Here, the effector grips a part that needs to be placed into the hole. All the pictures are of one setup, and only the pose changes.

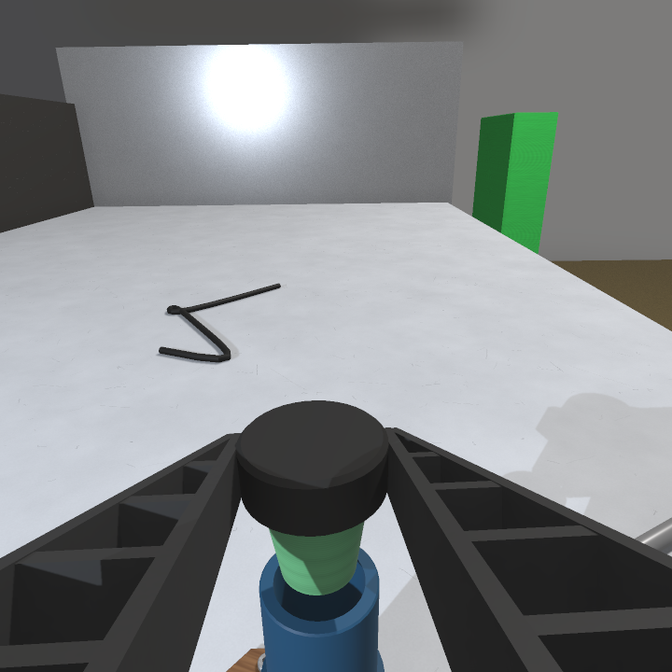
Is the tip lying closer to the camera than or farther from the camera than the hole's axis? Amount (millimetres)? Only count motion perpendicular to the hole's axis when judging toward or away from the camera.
Closer, 3.6 mm
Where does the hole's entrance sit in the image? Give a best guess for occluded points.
[319, 579]
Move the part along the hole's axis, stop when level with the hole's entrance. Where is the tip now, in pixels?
[319, 592]
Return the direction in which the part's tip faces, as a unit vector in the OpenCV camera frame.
[0.02, 0.93, 0.37]

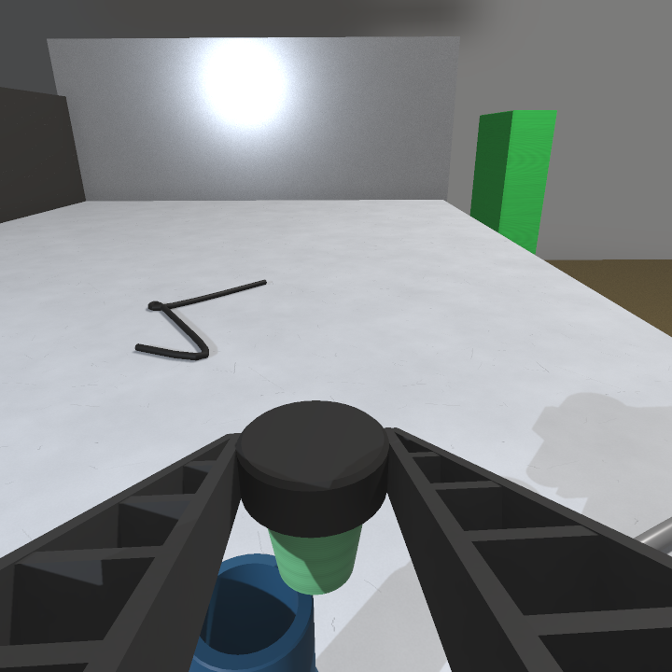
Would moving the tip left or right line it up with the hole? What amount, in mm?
Left, 14.9 mm
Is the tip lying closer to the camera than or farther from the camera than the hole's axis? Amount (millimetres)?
Farther, 4.4 mm
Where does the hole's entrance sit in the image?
[247, 604]
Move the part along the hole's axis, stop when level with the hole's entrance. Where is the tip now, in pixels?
[316, 577]
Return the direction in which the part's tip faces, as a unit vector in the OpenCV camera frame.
[0.00, 0.93, 0.38]

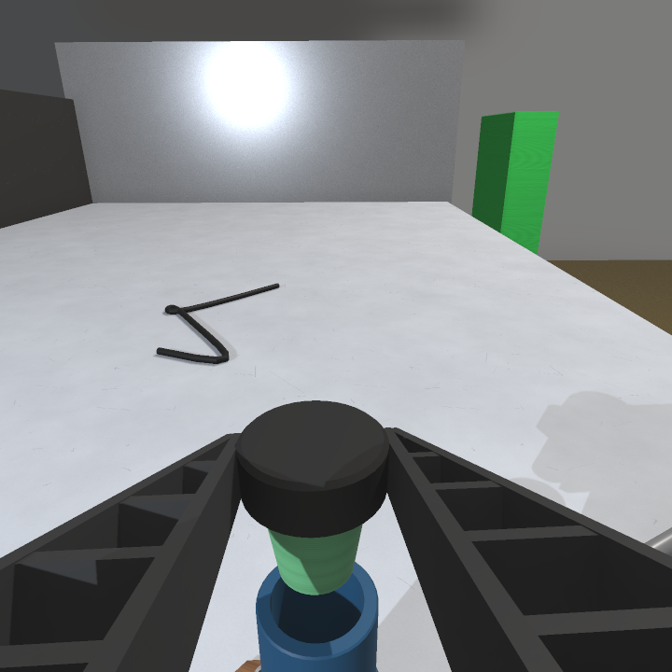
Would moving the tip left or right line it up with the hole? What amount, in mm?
0.0 mm
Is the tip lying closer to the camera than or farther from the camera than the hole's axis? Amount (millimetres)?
0.0 mm
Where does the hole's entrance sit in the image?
[317, 598]
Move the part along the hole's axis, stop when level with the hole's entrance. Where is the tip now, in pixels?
[317, 598]
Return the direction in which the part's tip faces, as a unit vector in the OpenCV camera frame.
[0.00, 0.93, 0.38]

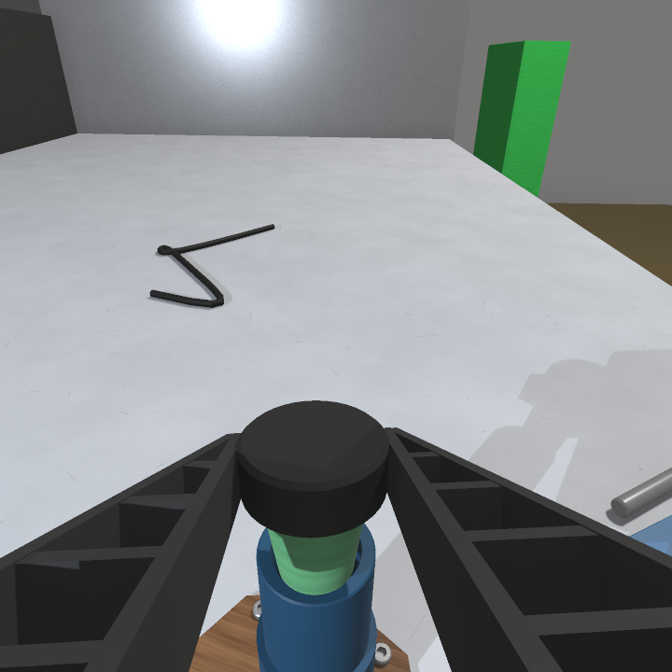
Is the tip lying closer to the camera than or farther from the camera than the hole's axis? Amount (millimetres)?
Closer, 6.2 mm
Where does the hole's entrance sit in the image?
[316, 548]
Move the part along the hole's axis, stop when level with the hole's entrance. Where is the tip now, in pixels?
[316, 572]
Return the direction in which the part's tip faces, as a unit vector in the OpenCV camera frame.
[0.00, 0.93, 0.38]

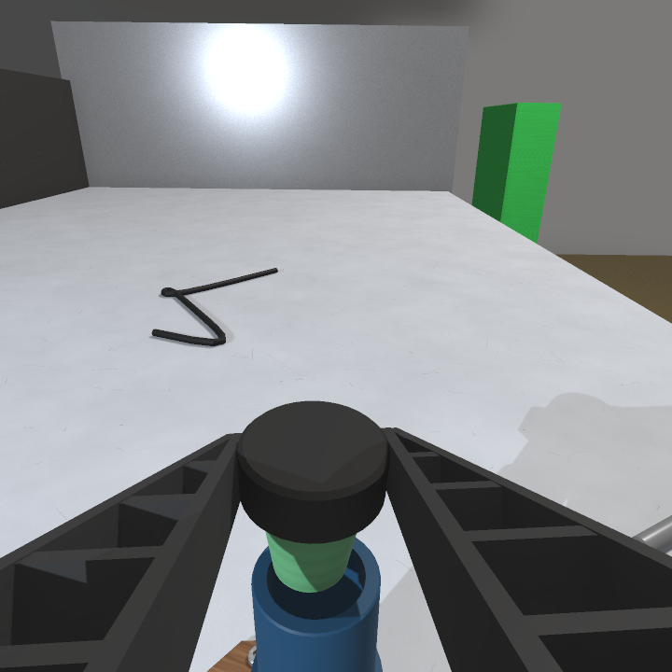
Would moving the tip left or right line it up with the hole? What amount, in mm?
Right, 1.3 mm
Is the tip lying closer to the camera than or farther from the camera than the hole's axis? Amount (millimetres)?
Farther, 3.2 mm
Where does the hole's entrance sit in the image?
[316, 573]
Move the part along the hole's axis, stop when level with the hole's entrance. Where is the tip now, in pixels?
[310, 561]
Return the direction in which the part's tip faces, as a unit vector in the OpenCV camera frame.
[-0.05, 0.90, 0.43]

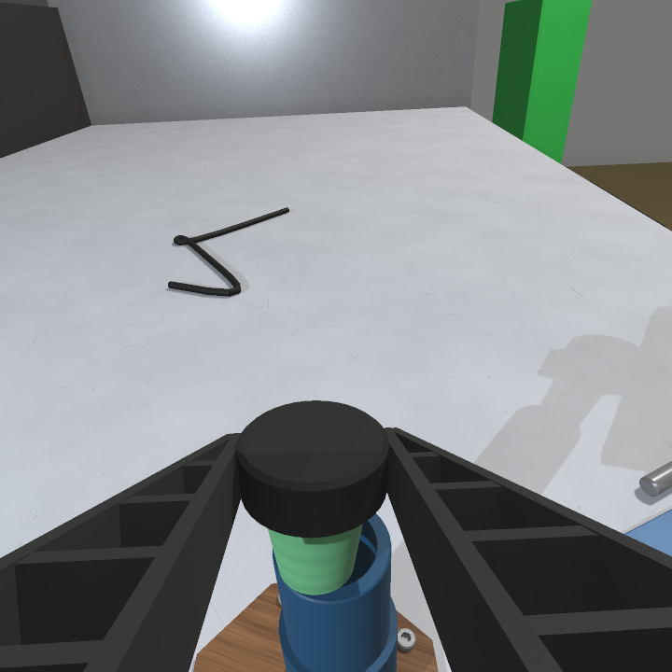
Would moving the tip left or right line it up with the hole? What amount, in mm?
Right, 3.8 mm
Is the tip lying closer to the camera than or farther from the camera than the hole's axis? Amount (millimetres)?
Closer, 6.2 mm
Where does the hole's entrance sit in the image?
[331, 544]
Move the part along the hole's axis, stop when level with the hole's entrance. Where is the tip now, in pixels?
[317, 571]
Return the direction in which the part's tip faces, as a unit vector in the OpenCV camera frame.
[0.00, 0.93, 0.38]

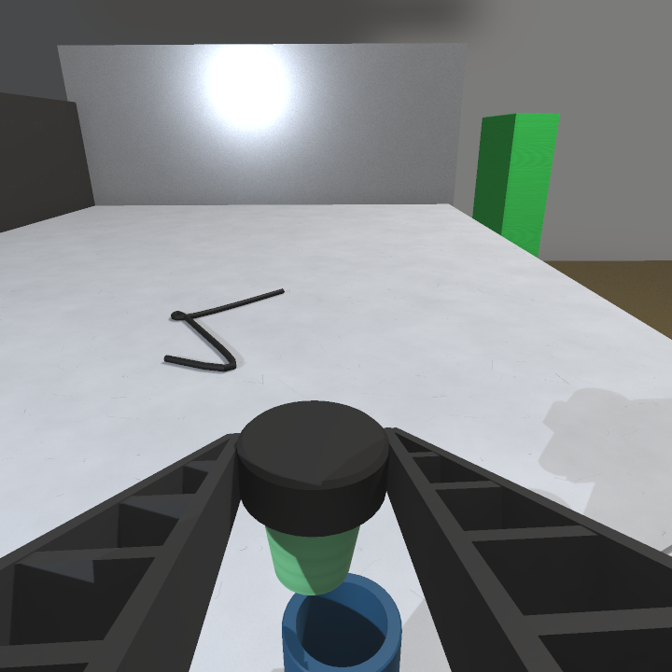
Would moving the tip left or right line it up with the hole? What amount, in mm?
Right, 6.3 mm
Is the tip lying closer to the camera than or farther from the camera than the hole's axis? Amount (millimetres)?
Farther, 0.3 mm
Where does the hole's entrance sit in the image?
[341, 620]
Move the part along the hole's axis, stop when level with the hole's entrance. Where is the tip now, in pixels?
[314, 620]
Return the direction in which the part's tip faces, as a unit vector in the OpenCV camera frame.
[-0.03, 0.93, 0.37]

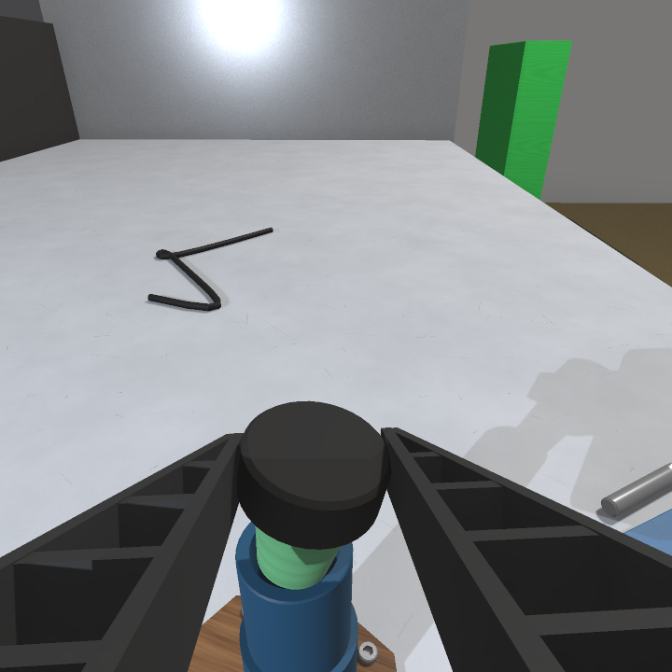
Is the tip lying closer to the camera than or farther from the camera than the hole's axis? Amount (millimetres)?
Closer, 5.2 mm
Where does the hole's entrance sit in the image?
[294, 547]
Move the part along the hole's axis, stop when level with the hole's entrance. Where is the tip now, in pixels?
[294, 566]
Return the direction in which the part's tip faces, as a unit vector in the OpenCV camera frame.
[-0.19, 0.86, 0.47]
